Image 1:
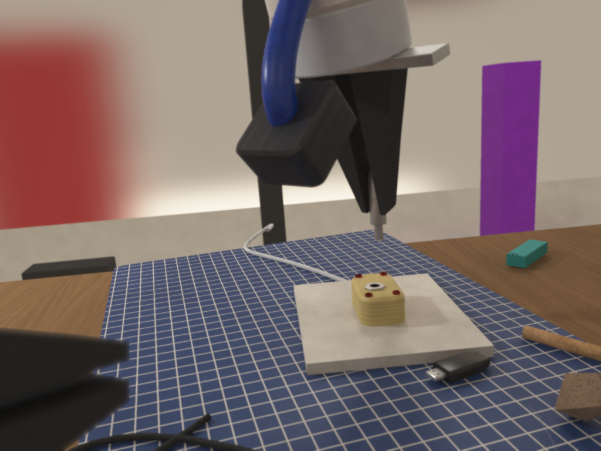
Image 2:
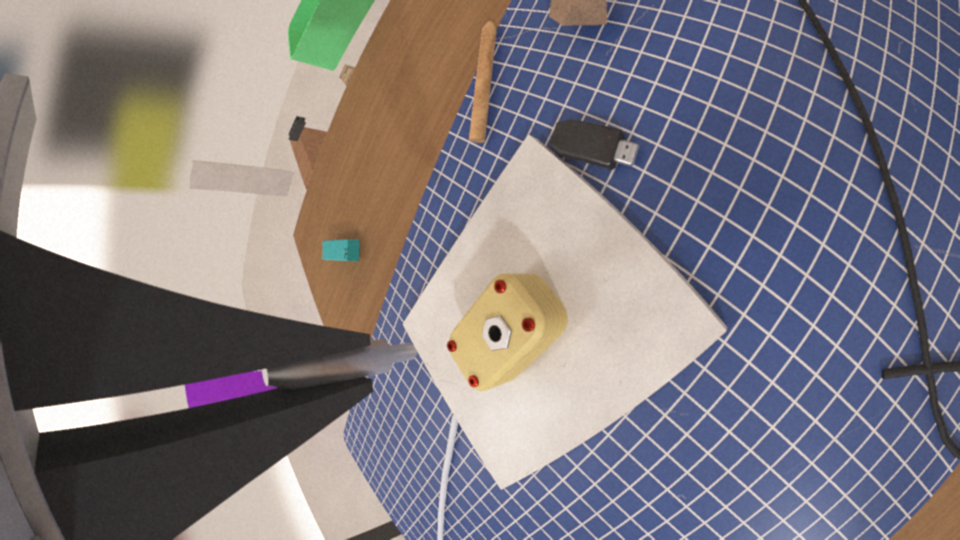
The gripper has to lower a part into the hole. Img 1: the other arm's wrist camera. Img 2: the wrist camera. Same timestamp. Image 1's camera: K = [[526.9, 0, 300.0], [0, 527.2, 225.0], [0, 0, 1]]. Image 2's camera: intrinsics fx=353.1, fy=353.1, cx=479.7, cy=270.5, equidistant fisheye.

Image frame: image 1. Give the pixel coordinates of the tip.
(378, 240)
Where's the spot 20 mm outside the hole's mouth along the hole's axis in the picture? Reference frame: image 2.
(452, 342)
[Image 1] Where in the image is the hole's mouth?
(374, 285)
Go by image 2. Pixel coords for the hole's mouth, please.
(494, 333)
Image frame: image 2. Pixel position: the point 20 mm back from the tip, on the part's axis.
(357, 359)
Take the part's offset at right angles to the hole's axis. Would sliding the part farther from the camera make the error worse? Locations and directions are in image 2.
Yes
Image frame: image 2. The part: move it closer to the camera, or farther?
Closer
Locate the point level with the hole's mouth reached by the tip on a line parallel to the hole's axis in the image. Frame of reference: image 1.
(380, 278)
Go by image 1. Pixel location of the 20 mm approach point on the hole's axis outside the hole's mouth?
(373, 255)
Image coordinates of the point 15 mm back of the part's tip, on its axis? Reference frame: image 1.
(378, 217)
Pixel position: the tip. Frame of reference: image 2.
(412, 350)
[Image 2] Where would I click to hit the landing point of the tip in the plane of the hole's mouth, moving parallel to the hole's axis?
(469, 340)
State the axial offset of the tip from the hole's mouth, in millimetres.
25.8 mm
